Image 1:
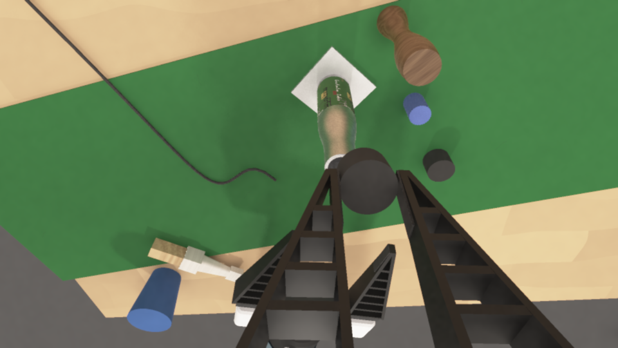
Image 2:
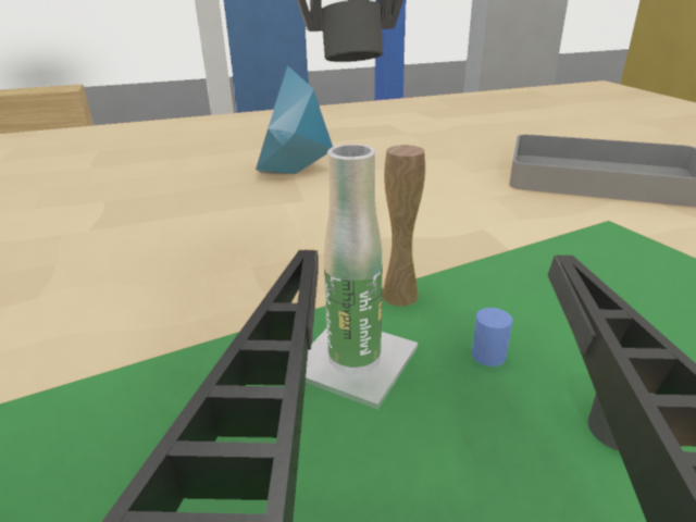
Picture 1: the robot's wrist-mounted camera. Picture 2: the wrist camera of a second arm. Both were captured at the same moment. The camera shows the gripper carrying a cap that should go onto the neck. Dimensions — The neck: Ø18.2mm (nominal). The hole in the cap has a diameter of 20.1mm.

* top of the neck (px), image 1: (341, 168)
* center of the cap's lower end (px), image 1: (362, 172)
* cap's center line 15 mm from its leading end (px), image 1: (367, 185)
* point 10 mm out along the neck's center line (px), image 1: (342, 179)
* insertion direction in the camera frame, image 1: [0.01, -0.61, 0.79]
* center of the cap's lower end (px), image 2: (353, 57)
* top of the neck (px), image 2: (351, 150)
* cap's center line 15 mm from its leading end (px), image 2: (350, 15)
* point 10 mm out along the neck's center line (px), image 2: (351, 124)
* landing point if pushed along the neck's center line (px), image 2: (354, 135)
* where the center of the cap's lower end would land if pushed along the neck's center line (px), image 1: (355, 135)
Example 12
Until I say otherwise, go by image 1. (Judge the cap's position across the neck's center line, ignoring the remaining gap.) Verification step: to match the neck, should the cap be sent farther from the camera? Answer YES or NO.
YES
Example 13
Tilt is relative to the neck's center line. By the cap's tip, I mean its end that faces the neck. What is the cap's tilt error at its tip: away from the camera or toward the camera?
The tip is off by 17° away from the camera.
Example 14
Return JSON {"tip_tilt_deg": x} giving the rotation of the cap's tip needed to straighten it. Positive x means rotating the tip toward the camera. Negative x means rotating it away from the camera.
{"tip_tilt_deg": 17}
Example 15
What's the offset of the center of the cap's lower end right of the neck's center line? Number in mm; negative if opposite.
9.6
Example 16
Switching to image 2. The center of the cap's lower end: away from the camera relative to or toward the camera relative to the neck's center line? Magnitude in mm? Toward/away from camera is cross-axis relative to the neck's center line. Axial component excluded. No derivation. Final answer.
away, 21.2 mm
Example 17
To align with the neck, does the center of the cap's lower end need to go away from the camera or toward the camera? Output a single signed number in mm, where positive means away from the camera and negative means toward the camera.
-21.2
